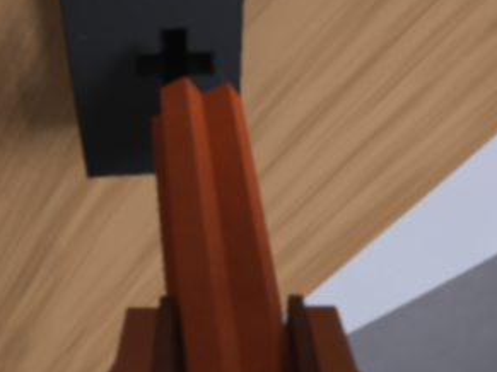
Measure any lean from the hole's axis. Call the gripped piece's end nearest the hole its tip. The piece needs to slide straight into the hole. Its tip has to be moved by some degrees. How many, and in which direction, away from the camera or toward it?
17 degrees, away from the camera.

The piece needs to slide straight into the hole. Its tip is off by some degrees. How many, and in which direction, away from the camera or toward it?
17 degrees, toward the camera.

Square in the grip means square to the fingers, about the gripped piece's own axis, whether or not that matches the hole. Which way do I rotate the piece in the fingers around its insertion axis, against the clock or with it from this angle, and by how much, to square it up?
With the clock, 28°

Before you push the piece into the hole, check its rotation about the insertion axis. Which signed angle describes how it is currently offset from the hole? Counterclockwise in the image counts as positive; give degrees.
+30°

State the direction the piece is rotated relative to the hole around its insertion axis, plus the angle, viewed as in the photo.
counterclockwise, 30°

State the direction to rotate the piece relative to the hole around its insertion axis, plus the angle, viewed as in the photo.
clockwise, 30°

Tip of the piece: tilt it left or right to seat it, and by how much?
Right by 4°

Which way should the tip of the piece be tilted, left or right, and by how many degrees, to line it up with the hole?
Right, 4 degrees

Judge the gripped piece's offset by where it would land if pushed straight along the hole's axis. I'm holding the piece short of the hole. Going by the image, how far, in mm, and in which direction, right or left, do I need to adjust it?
4.4 mm, left

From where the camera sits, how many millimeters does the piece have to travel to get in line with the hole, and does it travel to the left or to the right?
4.4 mm, to the left

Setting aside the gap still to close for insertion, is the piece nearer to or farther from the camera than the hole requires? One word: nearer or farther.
farther
